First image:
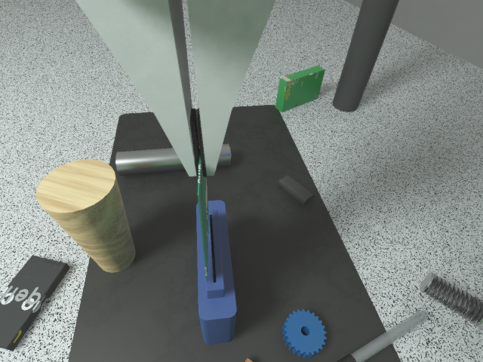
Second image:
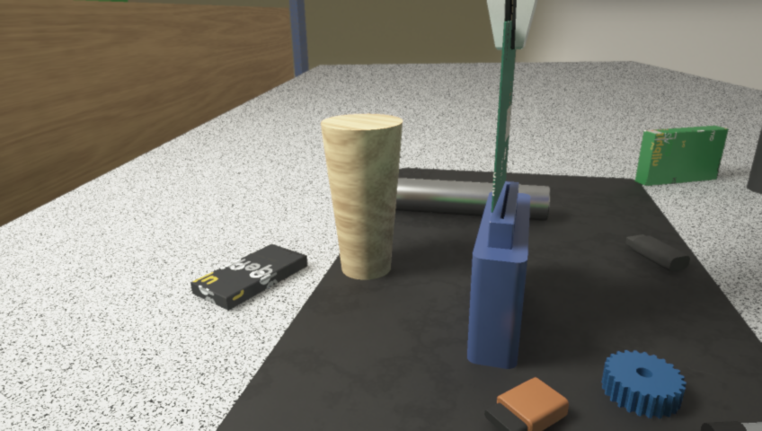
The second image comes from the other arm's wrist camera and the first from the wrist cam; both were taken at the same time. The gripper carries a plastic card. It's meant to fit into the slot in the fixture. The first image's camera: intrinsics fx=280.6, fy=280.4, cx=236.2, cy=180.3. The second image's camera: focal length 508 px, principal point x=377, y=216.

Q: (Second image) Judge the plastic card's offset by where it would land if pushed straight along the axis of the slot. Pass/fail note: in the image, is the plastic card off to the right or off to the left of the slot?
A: Off to the left

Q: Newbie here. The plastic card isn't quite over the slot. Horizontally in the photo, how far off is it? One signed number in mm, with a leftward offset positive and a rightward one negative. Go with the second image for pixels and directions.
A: +3.4 mm

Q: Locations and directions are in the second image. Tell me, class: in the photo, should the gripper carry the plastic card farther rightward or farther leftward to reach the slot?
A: It should carry it farther rightward.

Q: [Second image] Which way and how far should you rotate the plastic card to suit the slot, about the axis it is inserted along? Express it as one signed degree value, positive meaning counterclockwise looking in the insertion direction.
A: +3.3°
